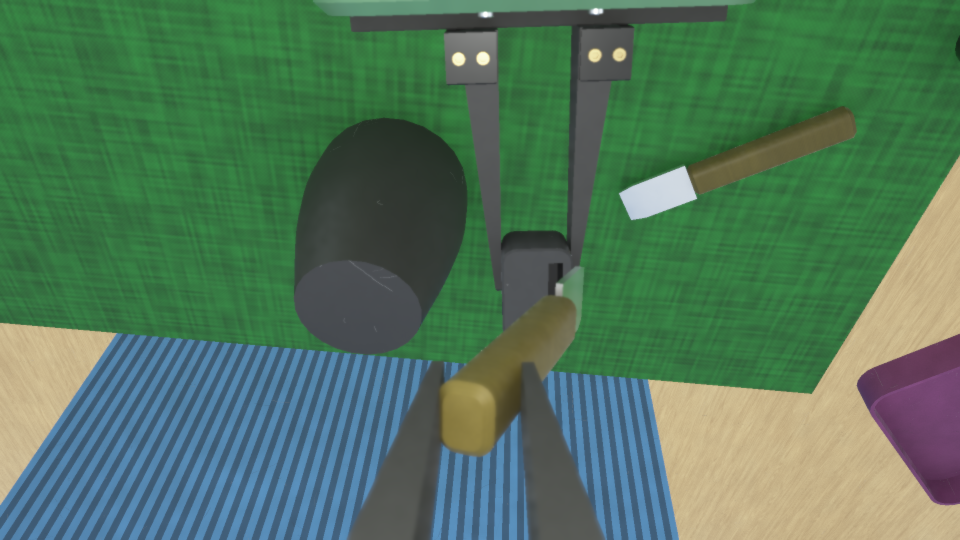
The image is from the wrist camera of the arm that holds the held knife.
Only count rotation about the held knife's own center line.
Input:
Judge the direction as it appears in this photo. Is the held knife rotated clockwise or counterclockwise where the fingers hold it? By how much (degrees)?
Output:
Clockwise, 1.4 degrees
